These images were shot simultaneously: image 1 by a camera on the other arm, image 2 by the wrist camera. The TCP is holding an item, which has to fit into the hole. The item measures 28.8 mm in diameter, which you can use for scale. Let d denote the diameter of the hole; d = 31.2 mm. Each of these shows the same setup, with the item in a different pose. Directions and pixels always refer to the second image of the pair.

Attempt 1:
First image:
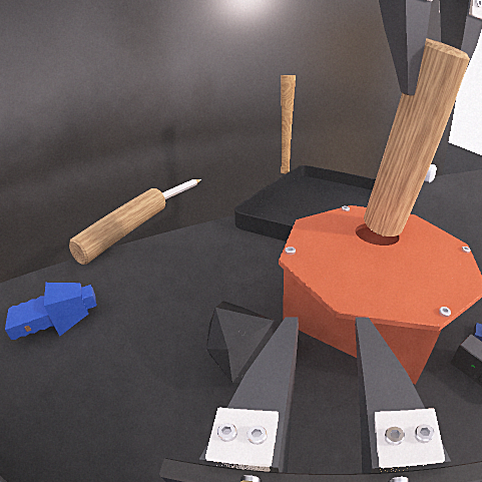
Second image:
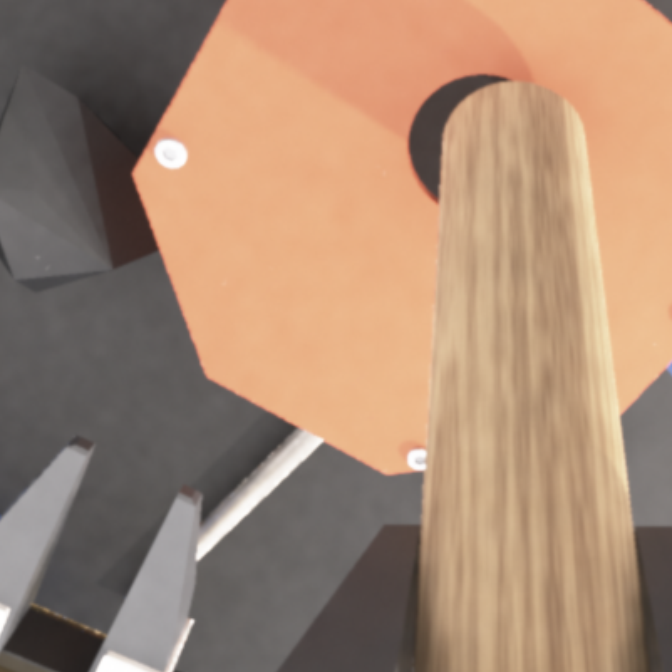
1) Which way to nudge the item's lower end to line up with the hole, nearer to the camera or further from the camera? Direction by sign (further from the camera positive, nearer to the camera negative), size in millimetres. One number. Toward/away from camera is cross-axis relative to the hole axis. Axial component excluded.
3
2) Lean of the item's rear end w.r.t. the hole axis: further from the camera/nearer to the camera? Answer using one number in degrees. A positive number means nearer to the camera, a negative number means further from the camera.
-14
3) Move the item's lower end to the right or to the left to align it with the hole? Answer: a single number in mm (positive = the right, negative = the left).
-7
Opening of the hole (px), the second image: (481, 148)
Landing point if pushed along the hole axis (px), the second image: (511, 132)

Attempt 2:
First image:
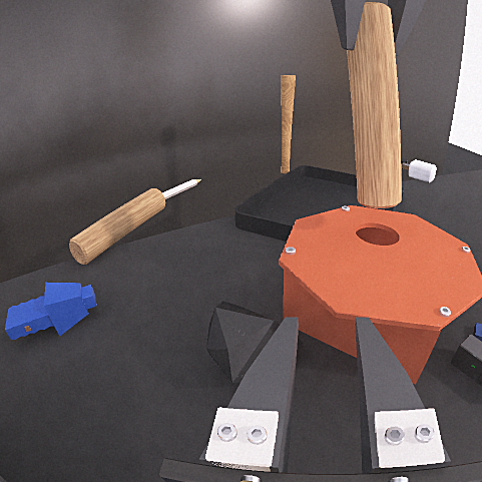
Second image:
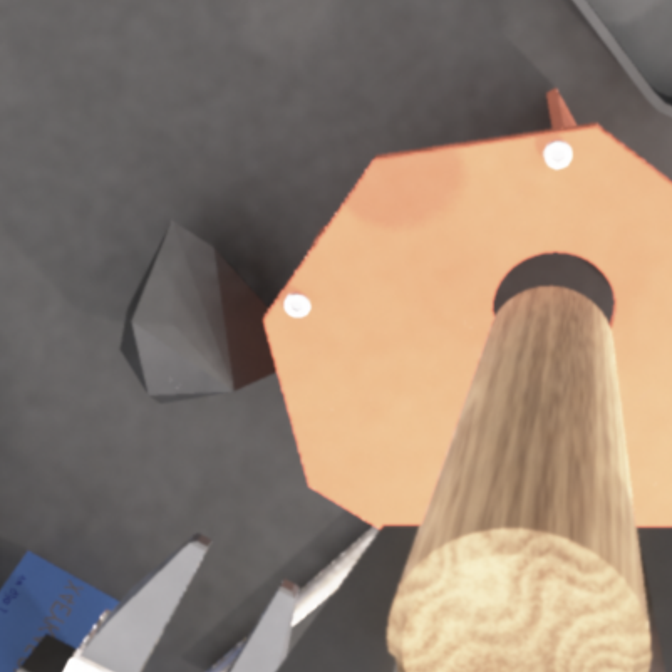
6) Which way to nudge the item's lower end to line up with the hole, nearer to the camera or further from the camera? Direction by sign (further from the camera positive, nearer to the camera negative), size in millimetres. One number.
2
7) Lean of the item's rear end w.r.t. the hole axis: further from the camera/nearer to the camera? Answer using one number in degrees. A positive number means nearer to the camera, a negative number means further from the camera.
11
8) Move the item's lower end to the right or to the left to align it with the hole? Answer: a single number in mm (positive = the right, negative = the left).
2
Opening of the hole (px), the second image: (553, 309)
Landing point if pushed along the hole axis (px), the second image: (546, 305)

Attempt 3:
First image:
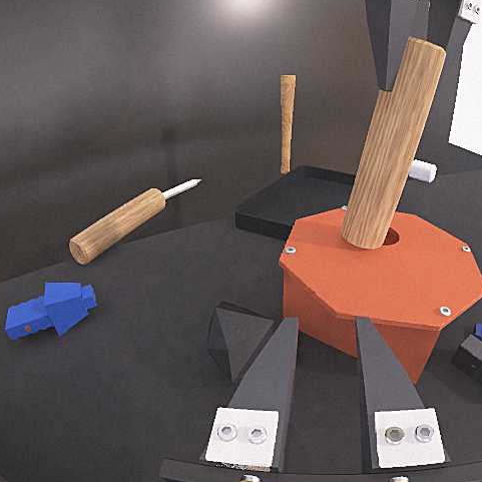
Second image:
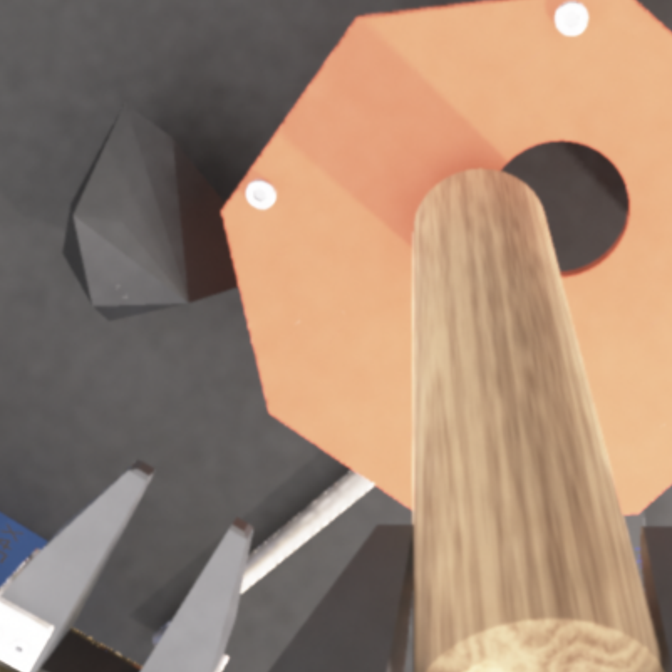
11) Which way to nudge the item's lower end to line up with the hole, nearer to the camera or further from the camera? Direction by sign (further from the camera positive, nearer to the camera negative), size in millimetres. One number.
-3
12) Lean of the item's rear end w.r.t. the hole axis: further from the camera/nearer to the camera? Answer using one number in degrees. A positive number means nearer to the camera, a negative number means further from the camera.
-7
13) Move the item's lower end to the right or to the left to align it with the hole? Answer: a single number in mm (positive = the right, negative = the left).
17
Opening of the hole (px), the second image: (558, 211)
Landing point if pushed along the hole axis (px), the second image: (479, 224)

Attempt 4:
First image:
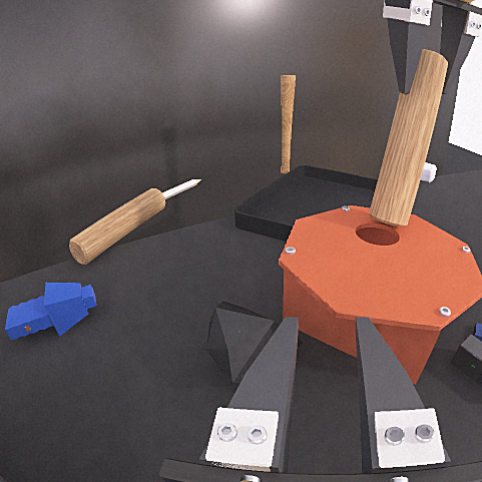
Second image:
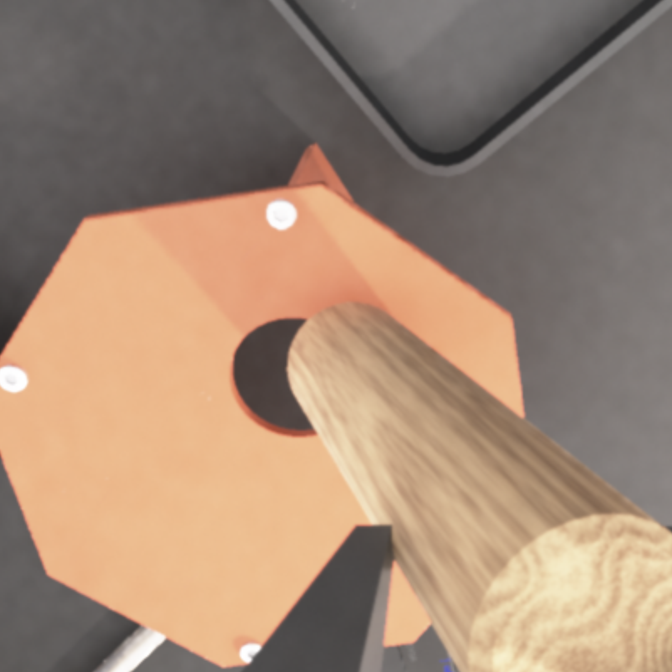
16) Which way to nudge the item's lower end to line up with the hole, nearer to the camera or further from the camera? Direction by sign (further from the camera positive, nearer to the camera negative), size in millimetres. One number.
9
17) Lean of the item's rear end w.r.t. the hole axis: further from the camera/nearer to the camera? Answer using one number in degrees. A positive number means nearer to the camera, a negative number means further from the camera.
13
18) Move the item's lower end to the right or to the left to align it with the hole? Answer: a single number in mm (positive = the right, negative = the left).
-11
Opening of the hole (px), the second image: (296, 379)
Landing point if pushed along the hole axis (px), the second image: (350, 354)
